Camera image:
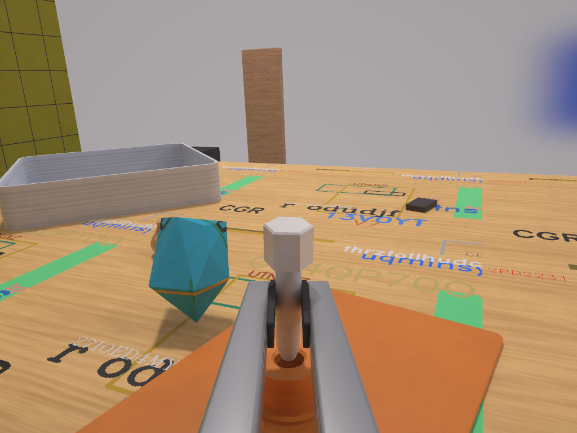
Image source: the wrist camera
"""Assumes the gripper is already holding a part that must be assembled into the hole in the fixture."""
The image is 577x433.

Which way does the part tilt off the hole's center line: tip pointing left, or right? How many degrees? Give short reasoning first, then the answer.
Tip at (288, 355)
30 mm back along its center line: (288, 267)
If it were straight, that would be at (284, 264)
The difference has a component of 3.7 px right
At about 3.57 px/mm, that's 3.7 / 3.57 = 1.0 mm
Its tail end leans asin(1.0 / 30) = 2° that way, so its tip points left
Final answer: left, 2°

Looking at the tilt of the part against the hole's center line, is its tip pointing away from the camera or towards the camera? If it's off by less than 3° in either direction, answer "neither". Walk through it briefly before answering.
Tip at (288, 355)
30 mm back along its center line: (288, 267)
If it were straight, that would be at (284, 264)
The difference has a component of 3.1 px towards the camera
At about 1.45 px/mm, that's 3.1 / 1.45 = 2.1 mm
Its tail end leans asin(2.1 / 30) = 4° that way, so its tip points away from the camera
Final answer: away
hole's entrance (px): (289, 356)
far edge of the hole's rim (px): (288, 348)
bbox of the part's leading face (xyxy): [281, 351, 295, 360]
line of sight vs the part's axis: 51°
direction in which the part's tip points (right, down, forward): [0.00, 0.93, 0.36]
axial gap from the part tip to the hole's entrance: 0.3 mm
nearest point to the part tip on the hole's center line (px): (289, 356)
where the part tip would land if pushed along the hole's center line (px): (288, 356)
